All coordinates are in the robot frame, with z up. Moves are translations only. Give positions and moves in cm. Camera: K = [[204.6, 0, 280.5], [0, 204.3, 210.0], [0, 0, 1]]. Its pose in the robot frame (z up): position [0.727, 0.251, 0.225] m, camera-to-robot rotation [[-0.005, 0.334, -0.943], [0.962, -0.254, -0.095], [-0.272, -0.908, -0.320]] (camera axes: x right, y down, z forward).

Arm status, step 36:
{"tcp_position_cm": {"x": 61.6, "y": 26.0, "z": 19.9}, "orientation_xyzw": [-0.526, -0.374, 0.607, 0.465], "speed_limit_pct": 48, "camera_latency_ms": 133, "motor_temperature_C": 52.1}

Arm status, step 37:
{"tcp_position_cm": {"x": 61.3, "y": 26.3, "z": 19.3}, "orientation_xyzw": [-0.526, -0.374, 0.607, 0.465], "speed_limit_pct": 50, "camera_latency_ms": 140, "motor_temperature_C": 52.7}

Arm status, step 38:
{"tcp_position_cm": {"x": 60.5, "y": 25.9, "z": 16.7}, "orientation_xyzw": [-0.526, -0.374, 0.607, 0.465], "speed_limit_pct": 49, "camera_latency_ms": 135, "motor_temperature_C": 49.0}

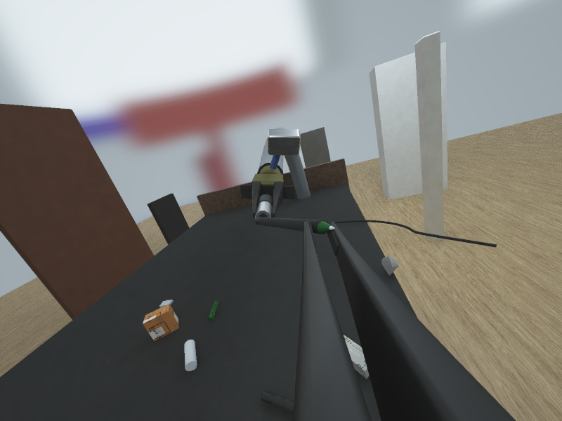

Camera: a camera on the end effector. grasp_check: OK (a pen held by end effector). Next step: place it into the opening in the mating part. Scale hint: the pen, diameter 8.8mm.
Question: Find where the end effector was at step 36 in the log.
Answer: {"x": 61.6, "y": 26.0, "z": 19.9}
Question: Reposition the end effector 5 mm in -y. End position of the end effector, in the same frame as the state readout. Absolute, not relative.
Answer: {"x": 60.5, "y": 25.4, "z": 16.7}
